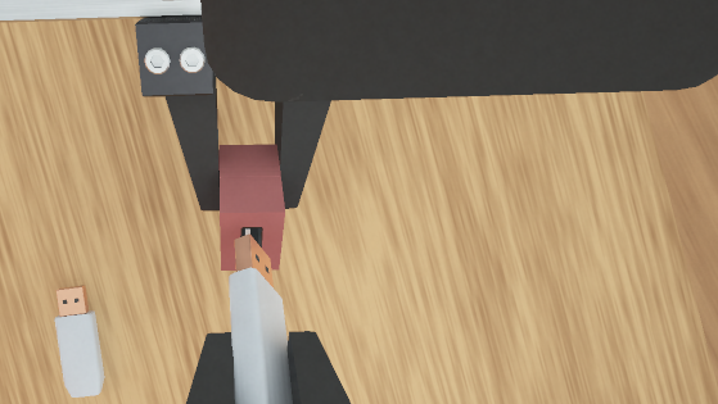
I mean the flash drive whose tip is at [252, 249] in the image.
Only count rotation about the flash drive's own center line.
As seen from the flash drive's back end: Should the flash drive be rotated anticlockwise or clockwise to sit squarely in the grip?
clockwise
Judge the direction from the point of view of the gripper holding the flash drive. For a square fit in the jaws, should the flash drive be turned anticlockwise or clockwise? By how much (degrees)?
clockwise, 29°
